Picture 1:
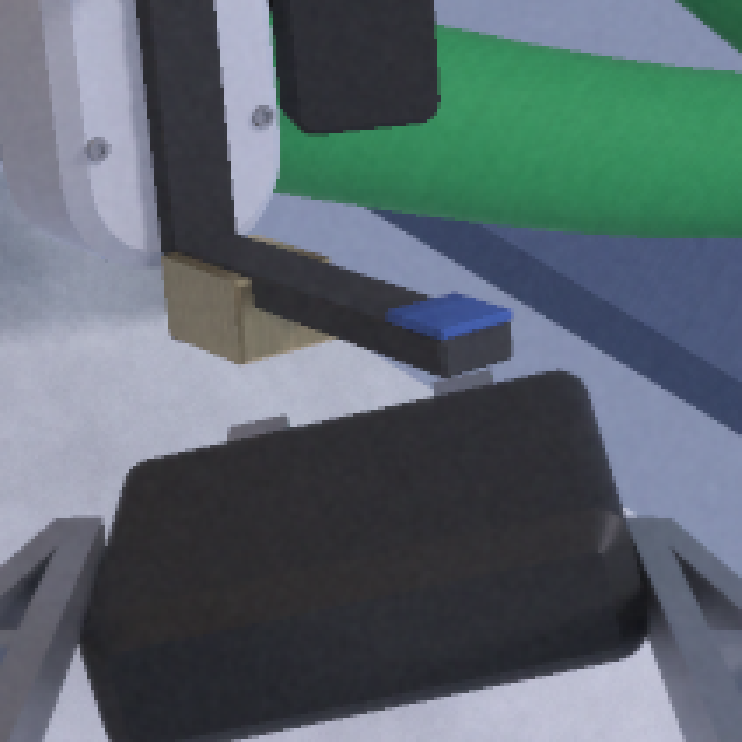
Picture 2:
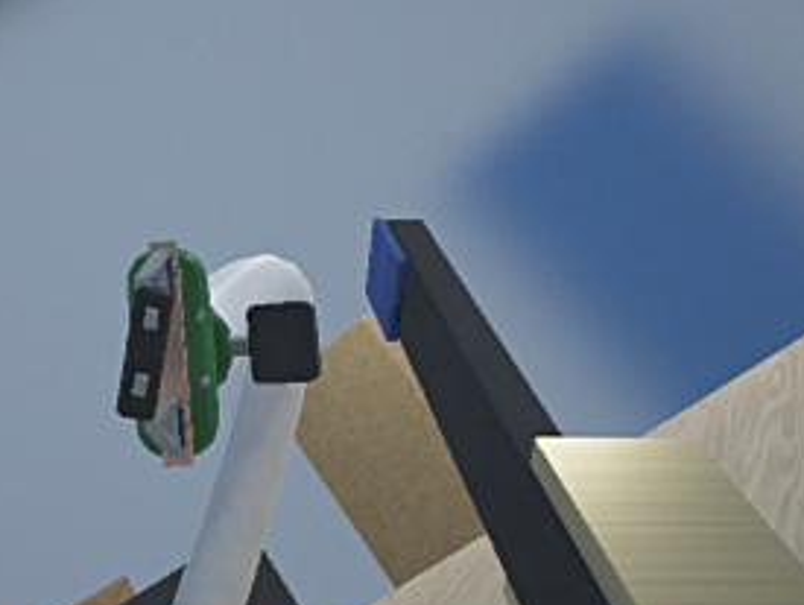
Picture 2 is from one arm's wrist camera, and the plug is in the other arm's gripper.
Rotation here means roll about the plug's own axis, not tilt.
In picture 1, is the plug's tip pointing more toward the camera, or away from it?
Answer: away
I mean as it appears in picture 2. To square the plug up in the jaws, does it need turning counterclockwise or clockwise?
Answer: counterclockwise
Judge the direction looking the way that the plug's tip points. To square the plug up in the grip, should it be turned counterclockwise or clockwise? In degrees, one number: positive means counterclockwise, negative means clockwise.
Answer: -13
